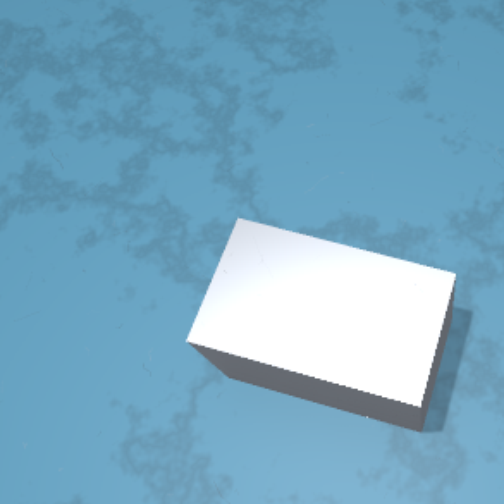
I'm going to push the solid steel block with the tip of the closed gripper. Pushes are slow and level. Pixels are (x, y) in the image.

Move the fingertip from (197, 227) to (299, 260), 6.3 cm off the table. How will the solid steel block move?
It slides, and turns clockwise by about 15° (seen from above).
